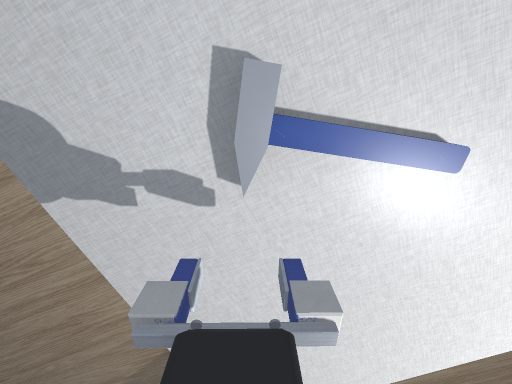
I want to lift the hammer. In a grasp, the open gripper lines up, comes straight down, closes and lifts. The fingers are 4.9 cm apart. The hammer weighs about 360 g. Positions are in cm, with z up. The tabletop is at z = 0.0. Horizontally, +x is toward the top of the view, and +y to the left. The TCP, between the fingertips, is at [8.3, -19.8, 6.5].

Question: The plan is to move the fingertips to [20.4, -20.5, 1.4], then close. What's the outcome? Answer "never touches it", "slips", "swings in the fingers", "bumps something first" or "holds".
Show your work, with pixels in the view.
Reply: Open fingertips: [213, 67] and [287, 68]
Their height above the table: 1.4 cm
Way in: clear.
The fingers overlap it by 1.0 cm from their tips.
Width at the pads: 2.3 cm
Once gripped, the pads press on it head-on.
Weight: about 360 g
Center of mass: [265, 124], 3.6 cm horizontally from the middle of where it's gripped
The pads can hold that.
Answer: holds
